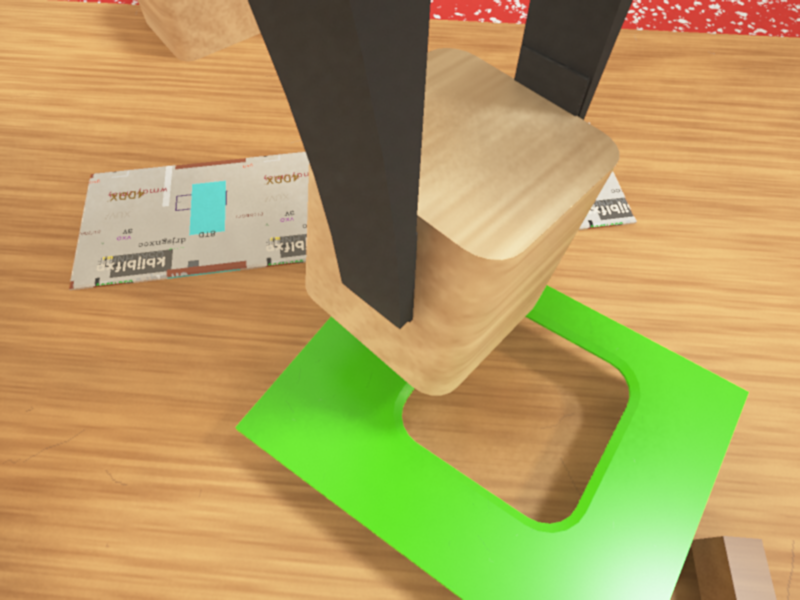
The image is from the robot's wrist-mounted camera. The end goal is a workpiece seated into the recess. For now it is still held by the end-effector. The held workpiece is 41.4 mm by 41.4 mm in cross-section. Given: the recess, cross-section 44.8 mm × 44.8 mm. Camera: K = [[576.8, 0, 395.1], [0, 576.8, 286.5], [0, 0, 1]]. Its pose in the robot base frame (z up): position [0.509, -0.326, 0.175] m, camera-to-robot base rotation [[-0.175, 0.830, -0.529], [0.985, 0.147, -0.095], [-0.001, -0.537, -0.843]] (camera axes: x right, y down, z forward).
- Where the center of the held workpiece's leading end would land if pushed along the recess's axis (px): (421, 332)
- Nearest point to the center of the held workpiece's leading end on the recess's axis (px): (536, 360)
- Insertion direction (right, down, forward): [0.00, 0.54, 0.84]
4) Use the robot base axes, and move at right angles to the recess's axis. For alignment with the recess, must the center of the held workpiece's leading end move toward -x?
No
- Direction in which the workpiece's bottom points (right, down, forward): [-0.14, 0.60, 0.79]
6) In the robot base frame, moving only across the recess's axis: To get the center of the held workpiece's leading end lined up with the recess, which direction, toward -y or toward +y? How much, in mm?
+y, 26 mm
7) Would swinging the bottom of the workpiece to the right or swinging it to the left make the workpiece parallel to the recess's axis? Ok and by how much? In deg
Right, 7°
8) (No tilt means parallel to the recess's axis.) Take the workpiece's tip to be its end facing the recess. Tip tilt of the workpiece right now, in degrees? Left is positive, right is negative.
+7°
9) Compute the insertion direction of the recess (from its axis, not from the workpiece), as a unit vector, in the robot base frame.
[0.00, 0.00, -1.00]
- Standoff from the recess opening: 22 mm
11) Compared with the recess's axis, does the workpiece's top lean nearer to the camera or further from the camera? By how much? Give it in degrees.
Further, 7°
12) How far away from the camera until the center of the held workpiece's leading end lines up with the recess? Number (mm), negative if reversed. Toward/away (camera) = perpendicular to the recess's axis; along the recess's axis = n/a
-11
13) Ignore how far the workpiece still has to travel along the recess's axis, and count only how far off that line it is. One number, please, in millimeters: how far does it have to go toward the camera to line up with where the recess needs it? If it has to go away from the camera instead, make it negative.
+11 mm
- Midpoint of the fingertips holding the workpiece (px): (460, 225)
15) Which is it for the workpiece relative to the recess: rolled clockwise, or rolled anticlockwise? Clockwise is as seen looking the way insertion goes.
Clockwise
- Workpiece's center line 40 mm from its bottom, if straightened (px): (434, 160)
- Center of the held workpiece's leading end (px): (424, 287)
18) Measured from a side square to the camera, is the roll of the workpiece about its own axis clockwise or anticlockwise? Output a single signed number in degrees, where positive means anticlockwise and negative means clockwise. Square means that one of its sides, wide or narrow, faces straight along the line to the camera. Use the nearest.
-27
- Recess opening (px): (518, 399)
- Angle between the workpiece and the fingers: 9°
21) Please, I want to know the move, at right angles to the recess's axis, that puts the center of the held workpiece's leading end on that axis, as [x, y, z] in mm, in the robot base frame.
[13.8, 25.8, 0.0]
